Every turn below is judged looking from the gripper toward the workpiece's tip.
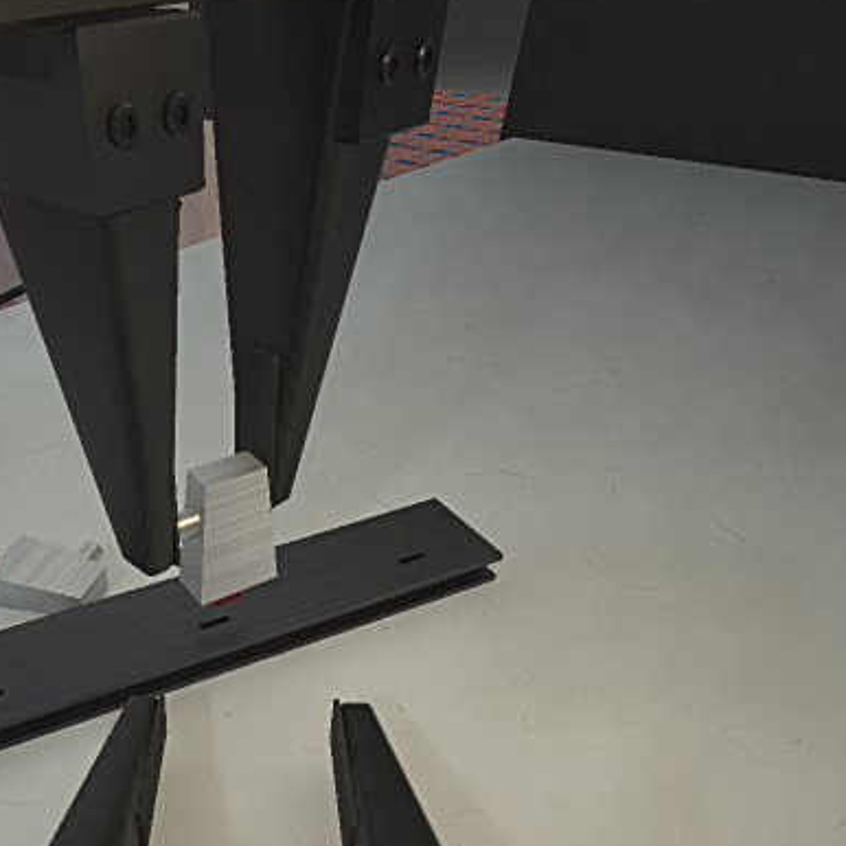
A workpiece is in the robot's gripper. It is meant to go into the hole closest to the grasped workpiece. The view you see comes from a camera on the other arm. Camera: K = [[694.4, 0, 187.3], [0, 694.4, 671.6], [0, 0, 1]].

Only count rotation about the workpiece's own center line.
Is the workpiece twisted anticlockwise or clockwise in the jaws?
Clockwise
